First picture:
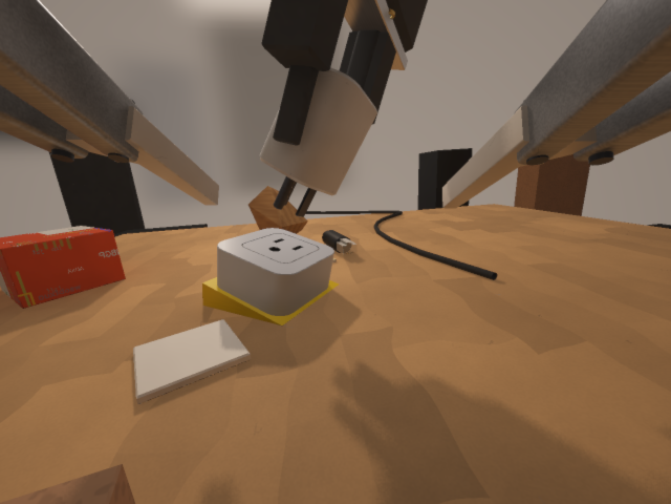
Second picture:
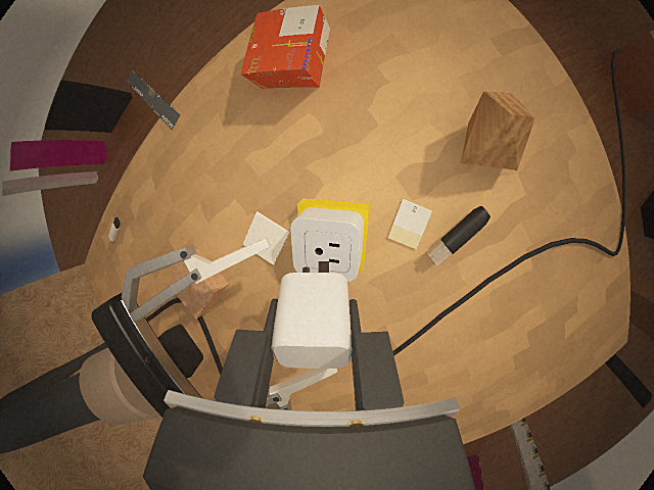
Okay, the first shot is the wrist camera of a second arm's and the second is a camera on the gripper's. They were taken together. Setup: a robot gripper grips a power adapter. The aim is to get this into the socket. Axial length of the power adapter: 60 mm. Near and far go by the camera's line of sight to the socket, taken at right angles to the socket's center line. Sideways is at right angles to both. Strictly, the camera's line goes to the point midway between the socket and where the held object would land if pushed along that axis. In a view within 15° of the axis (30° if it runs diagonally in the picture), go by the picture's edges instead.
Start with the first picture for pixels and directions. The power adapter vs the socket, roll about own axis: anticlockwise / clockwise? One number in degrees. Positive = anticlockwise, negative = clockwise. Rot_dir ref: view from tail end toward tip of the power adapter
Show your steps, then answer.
Across its tip, its midline runs from [274, 202] to [294, 216]
Matched to the socket, that would run from [274, 202] to [295, 216]
So it's rolled about 2° clockwise
Final answer: -2
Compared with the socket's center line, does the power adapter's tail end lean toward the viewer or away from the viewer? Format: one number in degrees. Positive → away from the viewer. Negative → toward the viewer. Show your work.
If it were straight, the power adapter would be seen about 75° from end-on
It's seen about 79° from end-on
Its tail end leans 79 - 75 = 4° away from the viewer, so its tip points toward the viewer
Final answer: 4
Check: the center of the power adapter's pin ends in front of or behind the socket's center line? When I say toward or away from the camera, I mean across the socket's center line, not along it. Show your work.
The first picture: tip at [284, 209], socket at [282, 246]
The second picture: tip at [315, 268], socket at [327, 252]
Let g be the gap along the axis, d the offset away from the first picture's camera, and s the offset to the right in the first picture
s ≈ -0.7 mm
In the first picture it looks 18.3 mm out along the axis: 0.93 g + 0.38 d = 18.3
In the second picture it looks 12.4 mm out along the axis: 0.54 g - 0.73 d + 0.42 s = 12.4
Solving: g = 20.6 mm, d = -2.2 mm
Final answer: In front
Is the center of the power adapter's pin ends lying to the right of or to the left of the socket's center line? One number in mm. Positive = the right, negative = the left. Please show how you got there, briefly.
Tip at [284, 209], socket at [282, 246]
Gap along the axis ≈ 20.6 mm
Pushed straight in, it lands at [280, 247]
Its miss has a component of 1.4 px to the left
Scale that way ≈ 1.93 px/mm
Offset = 1.4 / 1.93 = 0.7 mm
Final answer: -0.7
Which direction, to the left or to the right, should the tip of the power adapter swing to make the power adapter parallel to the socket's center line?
Right
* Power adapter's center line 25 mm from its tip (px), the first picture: [306, 161]
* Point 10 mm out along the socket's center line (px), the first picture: [283, 228]
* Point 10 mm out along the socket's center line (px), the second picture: [323, 259]
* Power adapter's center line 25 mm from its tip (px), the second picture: [314, 300]
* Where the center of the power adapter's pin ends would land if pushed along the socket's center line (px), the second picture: [324, 252]
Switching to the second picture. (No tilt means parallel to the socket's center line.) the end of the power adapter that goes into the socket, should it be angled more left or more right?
right
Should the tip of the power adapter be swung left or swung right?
It should be swung right.
